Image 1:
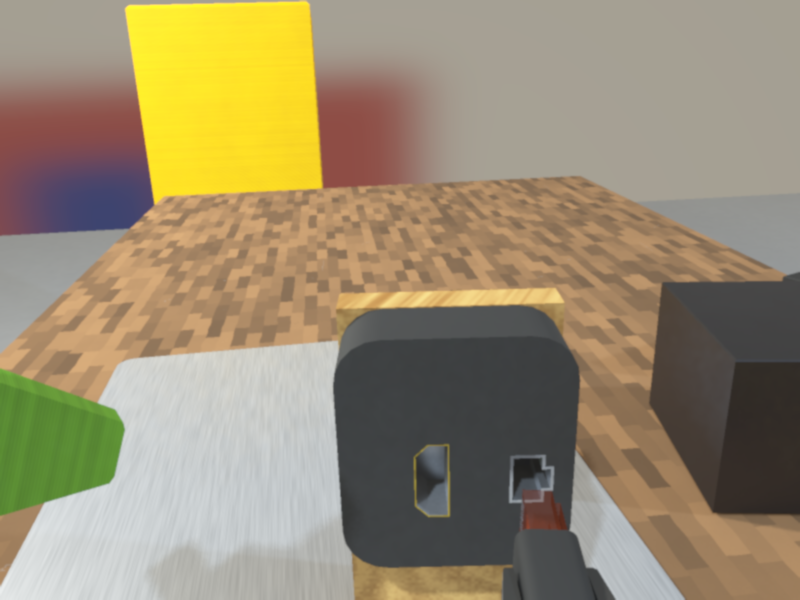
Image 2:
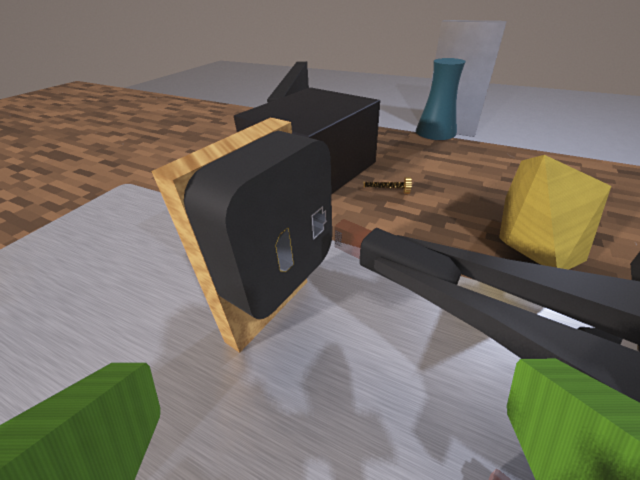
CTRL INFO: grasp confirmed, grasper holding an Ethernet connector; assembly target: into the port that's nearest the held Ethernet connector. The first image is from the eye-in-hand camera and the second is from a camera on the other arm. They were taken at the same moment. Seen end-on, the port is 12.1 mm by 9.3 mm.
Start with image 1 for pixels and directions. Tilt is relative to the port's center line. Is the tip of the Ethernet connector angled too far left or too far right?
Too far right
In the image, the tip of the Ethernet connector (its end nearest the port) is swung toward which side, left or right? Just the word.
right
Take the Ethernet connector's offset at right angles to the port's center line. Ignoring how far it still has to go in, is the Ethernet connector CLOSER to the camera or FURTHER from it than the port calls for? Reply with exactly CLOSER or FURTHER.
FURTHER
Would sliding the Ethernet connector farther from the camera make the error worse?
Yes
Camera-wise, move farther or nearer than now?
Nearer
